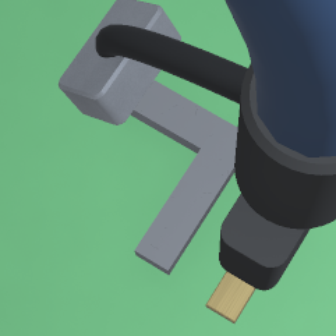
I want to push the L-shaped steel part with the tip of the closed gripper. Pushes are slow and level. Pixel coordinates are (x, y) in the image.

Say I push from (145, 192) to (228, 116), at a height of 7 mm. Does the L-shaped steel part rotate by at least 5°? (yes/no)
no
